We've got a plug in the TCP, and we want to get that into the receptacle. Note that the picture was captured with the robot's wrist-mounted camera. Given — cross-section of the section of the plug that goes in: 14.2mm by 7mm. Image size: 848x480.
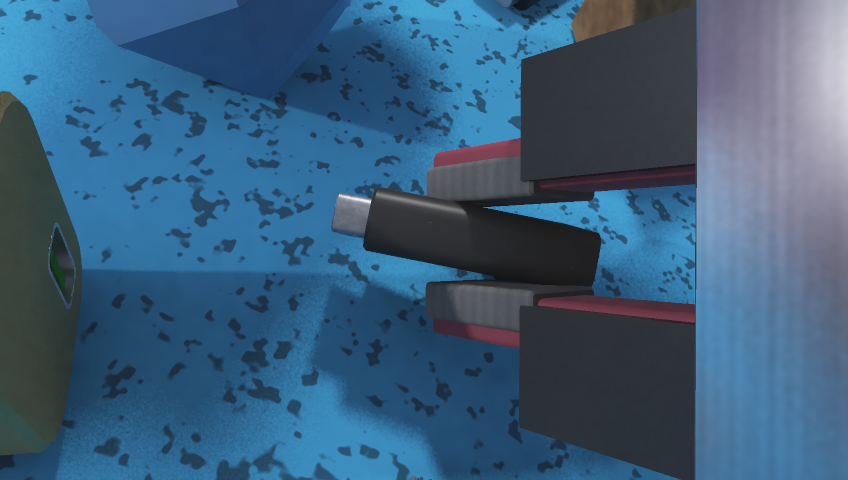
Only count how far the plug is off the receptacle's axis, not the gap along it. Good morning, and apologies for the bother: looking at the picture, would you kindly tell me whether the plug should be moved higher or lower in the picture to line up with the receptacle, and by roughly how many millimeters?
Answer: Lower, by 9.3 mm
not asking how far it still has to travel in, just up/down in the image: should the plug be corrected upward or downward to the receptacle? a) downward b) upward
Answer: a
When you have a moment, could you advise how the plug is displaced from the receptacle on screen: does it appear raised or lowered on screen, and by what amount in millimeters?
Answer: Raised, 9.3 mm
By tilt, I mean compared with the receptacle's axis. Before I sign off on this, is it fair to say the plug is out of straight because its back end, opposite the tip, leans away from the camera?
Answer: No
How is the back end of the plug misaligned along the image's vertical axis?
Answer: Tilted down
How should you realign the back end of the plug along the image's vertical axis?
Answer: Tilt it up
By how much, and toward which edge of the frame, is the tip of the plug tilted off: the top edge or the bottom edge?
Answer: 11° toward the top edge
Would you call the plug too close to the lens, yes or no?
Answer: No
